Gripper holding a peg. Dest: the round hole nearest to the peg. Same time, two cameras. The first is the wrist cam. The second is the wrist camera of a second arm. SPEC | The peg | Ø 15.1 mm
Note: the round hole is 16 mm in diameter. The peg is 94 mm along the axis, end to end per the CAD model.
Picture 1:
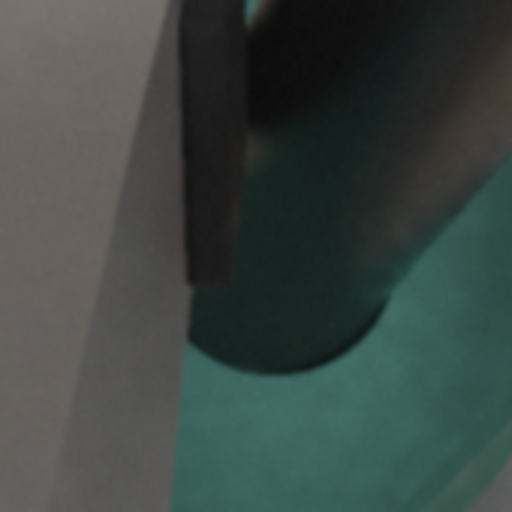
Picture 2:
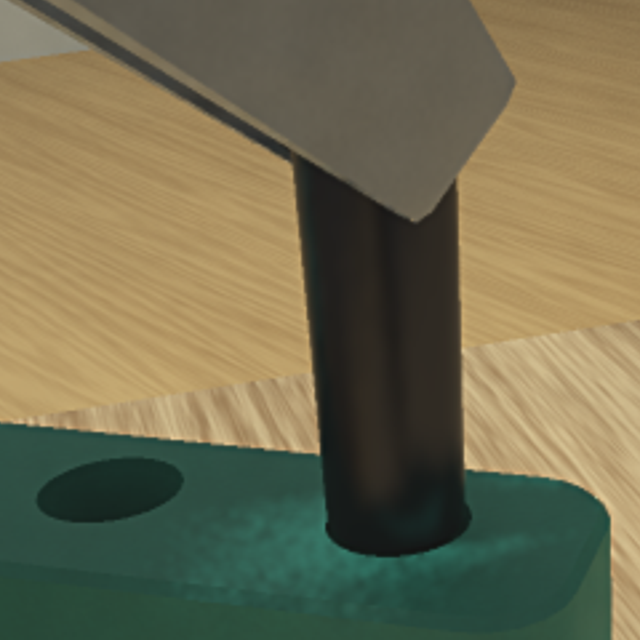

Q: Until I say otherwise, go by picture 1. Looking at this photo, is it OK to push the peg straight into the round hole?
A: No. Swing the peg's rear end 6 deg left, pivoting on its tip. Then guide it straight in.
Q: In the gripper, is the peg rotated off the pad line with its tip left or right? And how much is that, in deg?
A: Left, 11 deg
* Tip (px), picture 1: [271, 252]
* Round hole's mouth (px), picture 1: [274, 254]
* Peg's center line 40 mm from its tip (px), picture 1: [391, 66]
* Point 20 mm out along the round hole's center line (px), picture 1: [289, 172]
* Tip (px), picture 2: [396, 511]
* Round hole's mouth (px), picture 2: [399, 520]
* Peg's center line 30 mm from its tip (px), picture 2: [381, 257]
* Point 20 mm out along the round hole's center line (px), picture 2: [380, 350]
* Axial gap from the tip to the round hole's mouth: 1.0 mm
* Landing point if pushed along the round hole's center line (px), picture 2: [397, 519]
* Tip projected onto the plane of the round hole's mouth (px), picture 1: [270, 255]
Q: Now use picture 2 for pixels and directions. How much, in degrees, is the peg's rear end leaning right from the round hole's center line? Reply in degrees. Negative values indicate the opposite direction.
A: +2
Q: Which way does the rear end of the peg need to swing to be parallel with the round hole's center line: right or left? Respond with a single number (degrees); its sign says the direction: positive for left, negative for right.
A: +2
